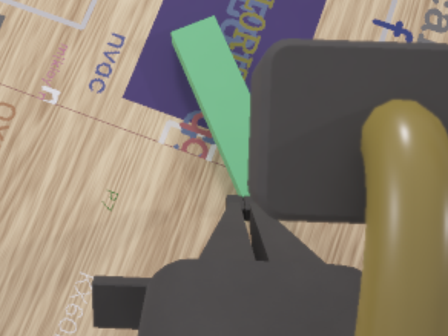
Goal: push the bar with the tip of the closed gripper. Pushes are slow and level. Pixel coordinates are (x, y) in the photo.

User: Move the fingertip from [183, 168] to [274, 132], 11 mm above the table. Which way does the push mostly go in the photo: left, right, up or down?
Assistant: right

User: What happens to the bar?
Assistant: It slides, and turns counterclockwise by about 35° (seen from above).
